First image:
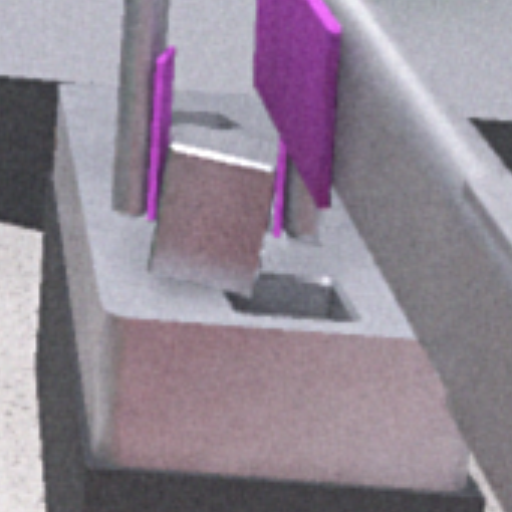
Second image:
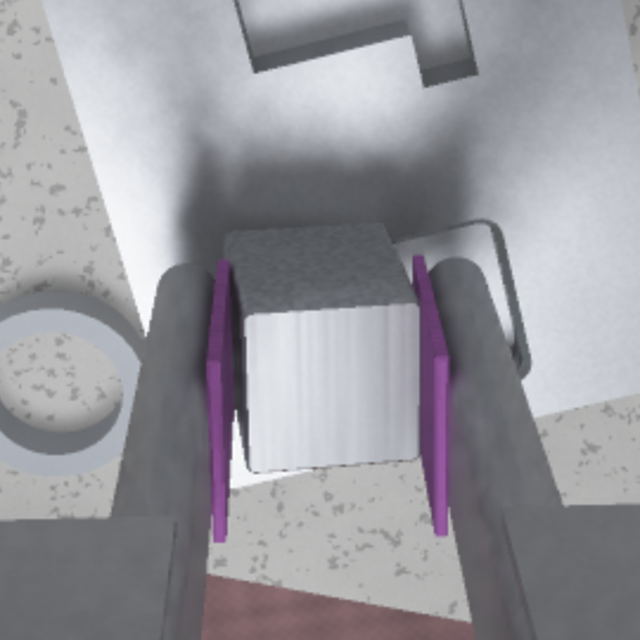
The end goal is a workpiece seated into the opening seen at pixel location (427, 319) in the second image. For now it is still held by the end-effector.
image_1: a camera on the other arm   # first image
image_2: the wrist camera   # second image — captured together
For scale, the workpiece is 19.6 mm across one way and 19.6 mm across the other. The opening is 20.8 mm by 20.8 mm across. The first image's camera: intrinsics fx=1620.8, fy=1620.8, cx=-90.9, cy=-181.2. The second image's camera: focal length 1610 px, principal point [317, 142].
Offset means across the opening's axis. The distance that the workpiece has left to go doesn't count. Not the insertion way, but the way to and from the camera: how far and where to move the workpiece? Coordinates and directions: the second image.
5 mm farther from the camera
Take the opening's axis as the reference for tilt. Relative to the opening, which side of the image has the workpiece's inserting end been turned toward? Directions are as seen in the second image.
Left
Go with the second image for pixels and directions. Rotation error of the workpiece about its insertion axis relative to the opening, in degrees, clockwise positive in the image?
+13.0
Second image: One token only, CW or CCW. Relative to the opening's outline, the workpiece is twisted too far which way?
CW
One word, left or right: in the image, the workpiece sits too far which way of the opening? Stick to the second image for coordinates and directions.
left
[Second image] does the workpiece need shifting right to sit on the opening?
yes
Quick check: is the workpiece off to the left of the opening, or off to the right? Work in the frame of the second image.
It's off to the left.
